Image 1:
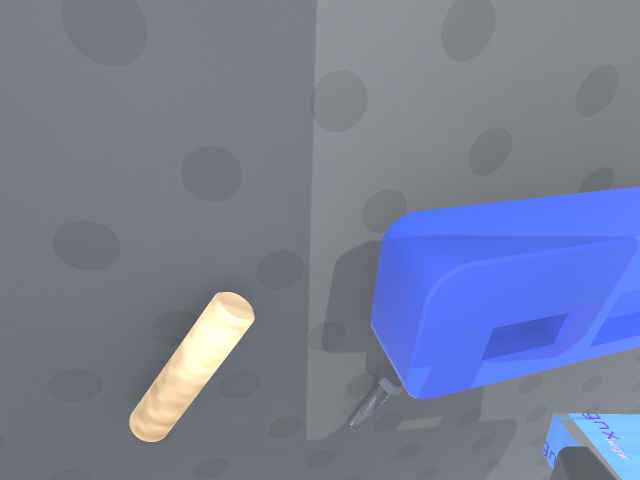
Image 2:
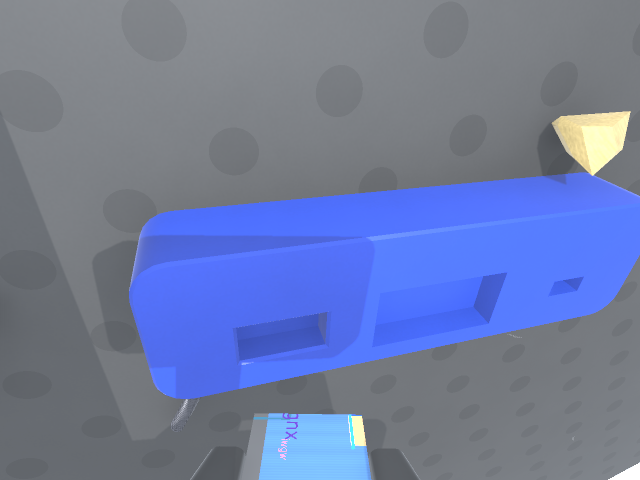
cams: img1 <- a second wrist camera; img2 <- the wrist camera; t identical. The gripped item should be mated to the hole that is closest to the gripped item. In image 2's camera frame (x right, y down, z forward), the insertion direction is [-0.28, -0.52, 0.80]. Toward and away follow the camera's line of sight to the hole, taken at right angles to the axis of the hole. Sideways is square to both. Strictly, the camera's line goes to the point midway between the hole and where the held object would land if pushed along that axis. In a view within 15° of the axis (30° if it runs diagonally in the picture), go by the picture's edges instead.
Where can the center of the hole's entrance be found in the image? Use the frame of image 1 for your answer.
x=527, y=338
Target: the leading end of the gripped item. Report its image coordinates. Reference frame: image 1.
x=598, y=433
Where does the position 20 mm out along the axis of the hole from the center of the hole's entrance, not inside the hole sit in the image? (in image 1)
x=589, y=402
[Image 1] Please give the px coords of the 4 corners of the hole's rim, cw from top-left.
x=495, y=330, x=571, y=314, x=555, y=346, x=482, y=363
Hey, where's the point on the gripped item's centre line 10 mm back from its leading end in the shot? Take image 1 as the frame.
x=633, y=473
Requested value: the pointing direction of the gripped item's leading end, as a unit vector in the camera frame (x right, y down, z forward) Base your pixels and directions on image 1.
[-0.01, -0.33, 0.94]
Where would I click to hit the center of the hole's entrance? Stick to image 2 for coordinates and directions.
x=284, y=338
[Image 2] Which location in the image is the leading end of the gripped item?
x=307, y=433
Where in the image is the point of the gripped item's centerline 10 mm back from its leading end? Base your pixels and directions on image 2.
x=306, y=473
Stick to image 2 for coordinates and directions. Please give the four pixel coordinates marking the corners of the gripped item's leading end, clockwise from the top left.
x=254, y=412, x=361, y=413, x=358, y=453, x=256, y=452
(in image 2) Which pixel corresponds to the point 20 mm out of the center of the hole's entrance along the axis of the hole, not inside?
x=302, y=402
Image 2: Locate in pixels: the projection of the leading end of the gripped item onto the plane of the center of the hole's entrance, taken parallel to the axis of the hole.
x=285, y=351
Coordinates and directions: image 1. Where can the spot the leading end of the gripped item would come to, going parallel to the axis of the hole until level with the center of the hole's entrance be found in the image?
x=522, y=351
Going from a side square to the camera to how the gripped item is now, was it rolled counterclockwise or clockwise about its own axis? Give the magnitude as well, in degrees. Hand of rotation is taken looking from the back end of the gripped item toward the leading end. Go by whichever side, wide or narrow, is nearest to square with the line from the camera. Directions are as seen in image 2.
0°
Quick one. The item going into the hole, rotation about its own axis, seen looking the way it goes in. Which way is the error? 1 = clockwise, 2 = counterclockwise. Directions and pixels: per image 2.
1
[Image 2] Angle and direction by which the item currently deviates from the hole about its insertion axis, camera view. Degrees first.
2° clockwise
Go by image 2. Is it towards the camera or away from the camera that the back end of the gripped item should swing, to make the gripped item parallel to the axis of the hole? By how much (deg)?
Away, 16°
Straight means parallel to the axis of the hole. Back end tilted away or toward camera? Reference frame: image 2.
toward
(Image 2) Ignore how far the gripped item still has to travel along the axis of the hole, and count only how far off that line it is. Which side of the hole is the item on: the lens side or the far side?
the far side
